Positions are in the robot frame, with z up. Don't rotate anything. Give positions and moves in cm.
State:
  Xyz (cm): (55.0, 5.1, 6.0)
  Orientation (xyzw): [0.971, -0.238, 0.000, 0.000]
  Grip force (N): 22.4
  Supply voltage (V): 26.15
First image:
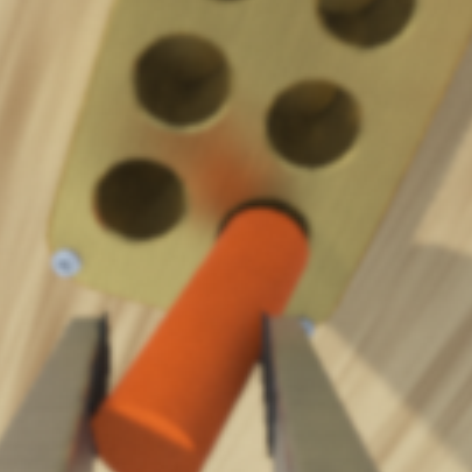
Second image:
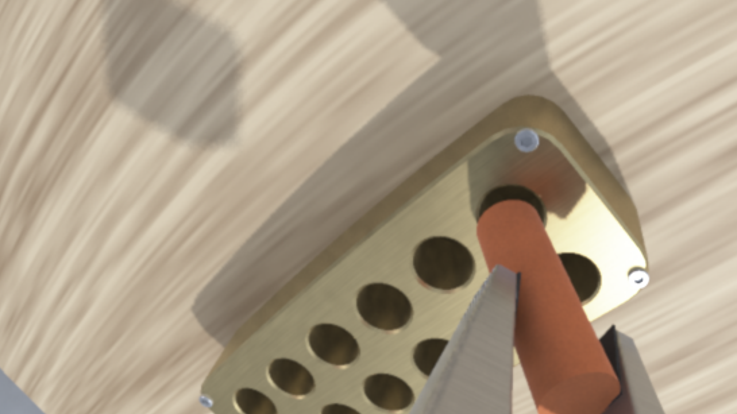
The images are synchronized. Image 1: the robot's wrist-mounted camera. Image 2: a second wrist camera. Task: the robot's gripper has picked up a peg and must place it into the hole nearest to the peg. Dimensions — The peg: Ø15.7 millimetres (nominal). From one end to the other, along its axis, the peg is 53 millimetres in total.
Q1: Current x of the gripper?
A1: 55.0 cm
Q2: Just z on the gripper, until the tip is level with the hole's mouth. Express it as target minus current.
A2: (0.0, 0.0, -0.4)
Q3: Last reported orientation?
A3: [0.971, -0.238, 0.000, 0.000]
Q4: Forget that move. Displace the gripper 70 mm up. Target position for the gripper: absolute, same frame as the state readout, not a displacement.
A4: (55.0, 5.1, 13.0)
